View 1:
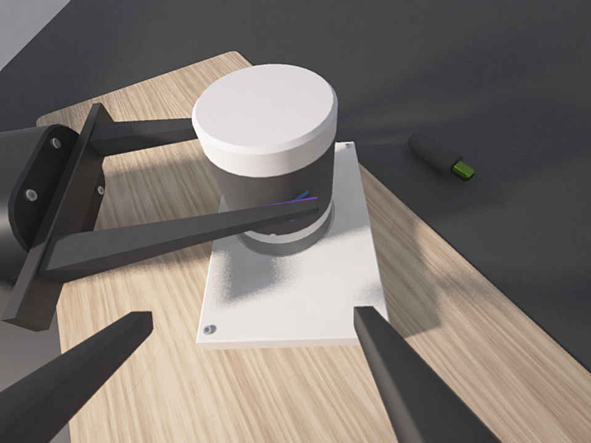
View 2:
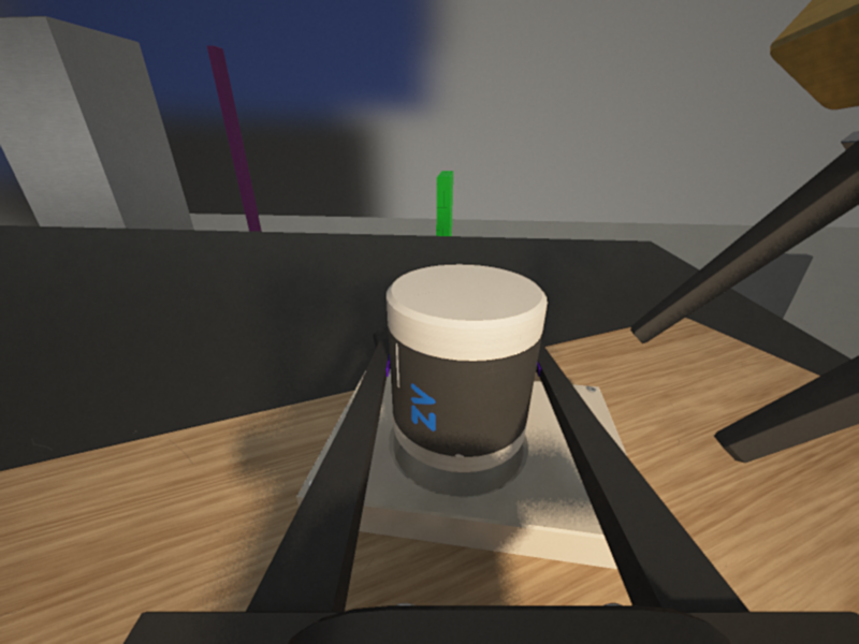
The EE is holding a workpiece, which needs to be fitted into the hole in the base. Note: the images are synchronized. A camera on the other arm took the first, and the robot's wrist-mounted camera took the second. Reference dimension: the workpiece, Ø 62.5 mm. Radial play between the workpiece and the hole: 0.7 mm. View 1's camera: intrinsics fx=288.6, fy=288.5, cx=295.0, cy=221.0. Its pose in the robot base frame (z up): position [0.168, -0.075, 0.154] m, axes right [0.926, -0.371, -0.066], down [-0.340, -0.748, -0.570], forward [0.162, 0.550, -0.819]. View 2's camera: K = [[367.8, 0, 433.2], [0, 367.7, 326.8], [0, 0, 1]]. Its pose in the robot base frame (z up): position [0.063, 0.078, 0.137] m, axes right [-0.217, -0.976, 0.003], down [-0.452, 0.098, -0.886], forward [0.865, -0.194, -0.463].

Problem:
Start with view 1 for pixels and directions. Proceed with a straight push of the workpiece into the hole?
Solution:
Yes. It's lined up and straight, so slide it straight in.
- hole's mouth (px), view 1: (282, 210)
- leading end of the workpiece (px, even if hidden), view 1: (281, 201)
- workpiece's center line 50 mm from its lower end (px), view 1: (270, 136)
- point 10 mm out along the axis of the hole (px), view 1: (280, 200)
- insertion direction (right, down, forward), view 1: [0.07, 0.57, 0.82]
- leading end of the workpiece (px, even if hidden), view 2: (458, 422)
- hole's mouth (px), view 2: (457, 437)
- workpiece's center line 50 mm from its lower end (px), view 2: (463, 331)
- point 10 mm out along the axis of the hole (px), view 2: (458, 421)
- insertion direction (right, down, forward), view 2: [0.00, 0.89, 0.46]
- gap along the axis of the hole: 9 mm
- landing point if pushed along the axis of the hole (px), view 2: (457, 437)
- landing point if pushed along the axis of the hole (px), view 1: (282, 210)
